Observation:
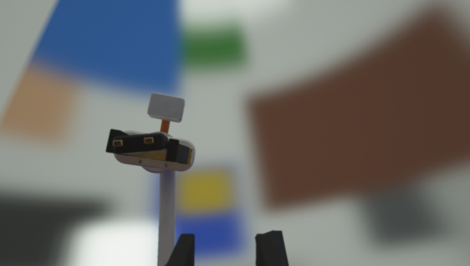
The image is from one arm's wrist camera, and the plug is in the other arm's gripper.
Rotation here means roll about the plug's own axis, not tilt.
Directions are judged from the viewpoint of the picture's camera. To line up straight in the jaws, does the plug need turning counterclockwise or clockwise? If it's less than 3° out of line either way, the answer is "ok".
Clockwise
